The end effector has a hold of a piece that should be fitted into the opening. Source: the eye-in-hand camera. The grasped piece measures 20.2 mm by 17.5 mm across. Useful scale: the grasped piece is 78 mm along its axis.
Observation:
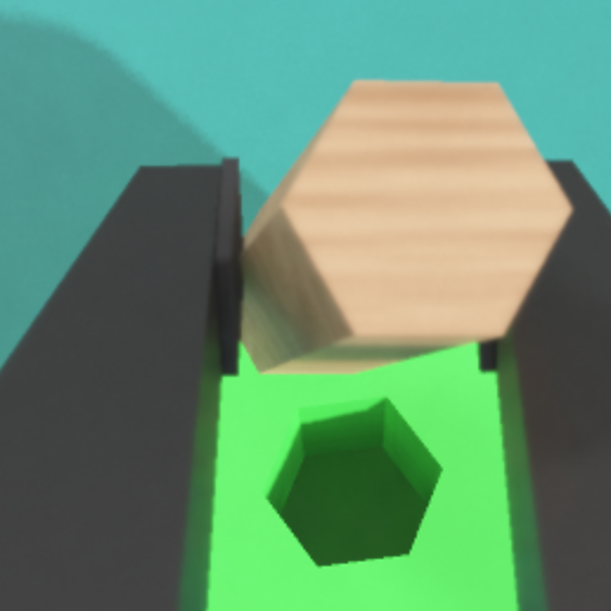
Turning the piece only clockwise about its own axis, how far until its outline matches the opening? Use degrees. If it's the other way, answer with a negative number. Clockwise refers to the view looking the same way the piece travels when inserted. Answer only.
-7
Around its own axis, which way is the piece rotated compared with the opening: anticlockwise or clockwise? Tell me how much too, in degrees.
7° clockwise
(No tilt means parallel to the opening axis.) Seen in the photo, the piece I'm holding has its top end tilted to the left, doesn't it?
No
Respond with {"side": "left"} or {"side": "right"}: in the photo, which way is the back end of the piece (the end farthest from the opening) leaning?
{"side": "right"}
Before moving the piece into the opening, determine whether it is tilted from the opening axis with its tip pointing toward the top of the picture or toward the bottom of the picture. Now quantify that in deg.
8° up
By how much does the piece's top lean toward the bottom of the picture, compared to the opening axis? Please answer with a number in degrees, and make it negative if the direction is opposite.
8
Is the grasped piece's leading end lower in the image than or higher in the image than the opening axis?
Higher
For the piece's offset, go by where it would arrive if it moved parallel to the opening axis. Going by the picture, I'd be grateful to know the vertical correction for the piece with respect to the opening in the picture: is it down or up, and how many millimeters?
Down, 17.8 mm
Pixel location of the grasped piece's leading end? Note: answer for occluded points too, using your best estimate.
(306, 291)
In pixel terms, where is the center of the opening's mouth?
(352, 480)
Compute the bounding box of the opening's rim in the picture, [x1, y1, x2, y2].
[266, 397, 438, 565]
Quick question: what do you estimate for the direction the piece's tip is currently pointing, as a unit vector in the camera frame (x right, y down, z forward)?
[-0.12, 0.18, 0.98]
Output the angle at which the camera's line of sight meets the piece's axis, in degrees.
8
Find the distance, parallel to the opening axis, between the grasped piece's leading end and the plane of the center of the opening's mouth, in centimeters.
Unclear when looking along the axis: about 0.60 to 3.00 cm. A look from the side would help.
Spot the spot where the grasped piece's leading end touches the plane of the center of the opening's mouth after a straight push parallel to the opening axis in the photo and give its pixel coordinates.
(309, 324)
